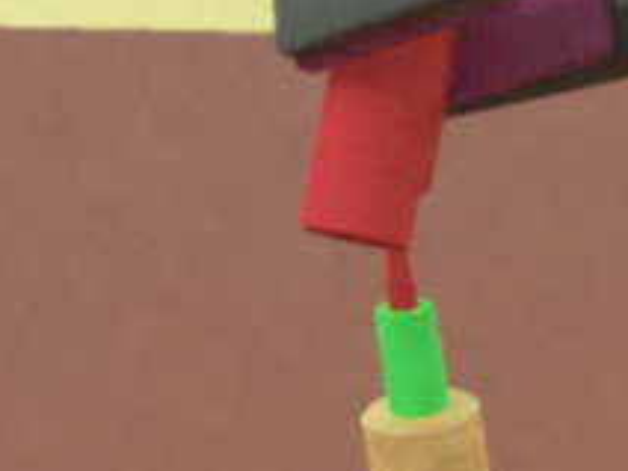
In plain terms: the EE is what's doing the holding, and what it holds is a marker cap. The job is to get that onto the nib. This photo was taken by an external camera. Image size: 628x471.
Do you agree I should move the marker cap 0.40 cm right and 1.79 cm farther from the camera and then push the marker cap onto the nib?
Not yet. Tilt the marker cap's upper end 19.6 degrees left and 20.7 degrees closer to the camera, pivoting on its leading end. Then make that move, and slide it straight on.
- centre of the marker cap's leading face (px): [354, 240]
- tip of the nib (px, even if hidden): [393, 238]
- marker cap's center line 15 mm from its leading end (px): [382, 92]
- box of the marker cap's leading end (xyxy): [299, 227, 410, 252]
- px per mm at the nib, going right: 9.2
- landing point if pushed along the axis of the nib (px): [363, 291]
